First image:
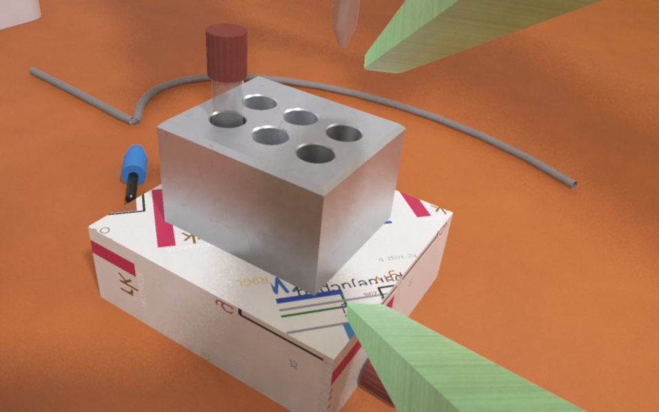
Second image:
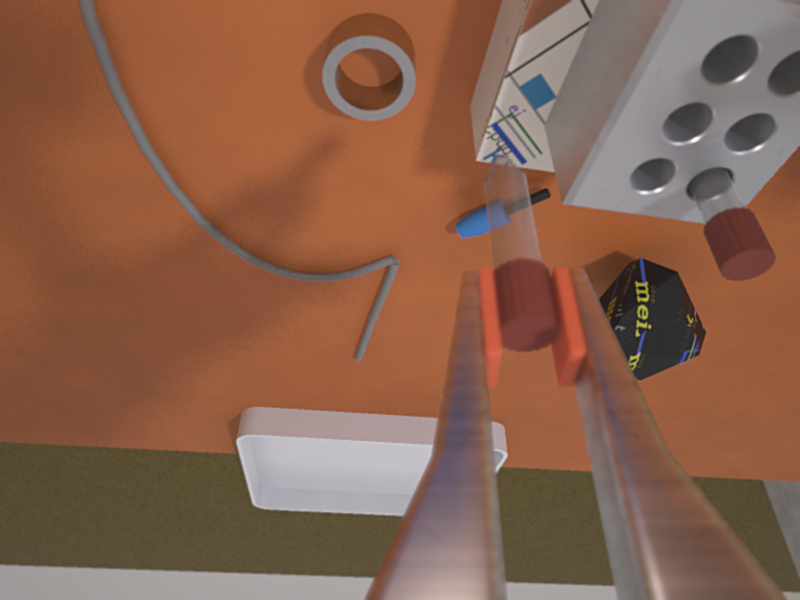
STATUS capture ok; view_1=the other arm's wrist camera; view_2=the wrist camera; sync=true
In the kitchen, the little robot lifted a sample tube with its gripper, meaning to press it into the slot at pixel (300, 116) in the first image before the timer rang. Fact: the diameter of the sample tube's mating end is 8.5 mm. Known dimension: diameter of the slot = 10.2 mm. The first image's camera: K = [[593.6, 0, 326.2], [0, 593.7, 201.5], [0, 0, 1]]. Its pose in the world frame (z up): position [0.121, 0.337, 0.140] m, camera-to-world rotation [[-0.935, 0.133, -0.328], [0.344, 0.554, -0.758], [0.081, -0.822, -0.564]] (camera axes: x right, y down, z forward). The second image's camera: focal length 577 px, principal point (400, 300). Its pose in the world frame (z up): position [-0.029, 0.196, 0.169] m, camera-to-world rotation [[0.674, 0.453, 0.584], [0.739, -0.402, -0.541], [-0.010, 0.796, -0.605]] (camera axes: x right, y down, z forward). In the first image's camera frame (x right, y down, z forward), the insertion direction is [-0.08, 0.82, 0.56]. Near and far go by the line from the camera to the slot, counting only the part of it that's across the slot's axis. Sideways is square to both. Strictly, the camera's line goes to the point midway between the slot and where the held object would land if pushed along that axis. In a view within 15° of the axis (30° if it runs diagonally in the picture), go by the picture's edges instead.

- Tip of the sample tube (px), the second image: (501, 158)
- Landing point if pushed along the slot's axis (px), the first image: (339, 68)
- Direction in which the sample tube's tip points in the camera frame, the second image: [0.01, -0.80, 0.60]
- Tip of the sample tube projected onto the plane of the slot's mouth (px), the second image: (498, 135)
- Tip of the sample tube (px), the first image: (342, 47)
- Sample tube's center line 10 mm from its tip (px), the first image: (344, 18)

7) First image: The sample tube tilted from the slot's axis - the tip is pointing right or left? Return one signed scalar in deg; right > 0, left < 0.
0

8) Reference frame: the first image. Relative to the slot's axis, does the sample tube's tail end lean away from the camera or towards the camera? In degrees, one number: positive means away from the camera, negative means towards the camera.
0
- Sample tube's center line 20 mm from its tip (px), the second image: (511, 225)
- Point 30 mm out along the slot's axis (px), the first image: (306, 13)

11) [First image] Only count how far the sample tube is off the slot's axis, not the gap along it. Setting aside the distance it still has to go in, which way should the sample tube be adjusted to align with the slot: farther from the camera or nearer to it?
Nearer

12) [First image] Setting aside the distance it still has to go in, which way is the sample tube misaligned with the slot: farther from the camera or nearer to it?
Farther
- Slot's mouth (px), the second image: (688, 124)
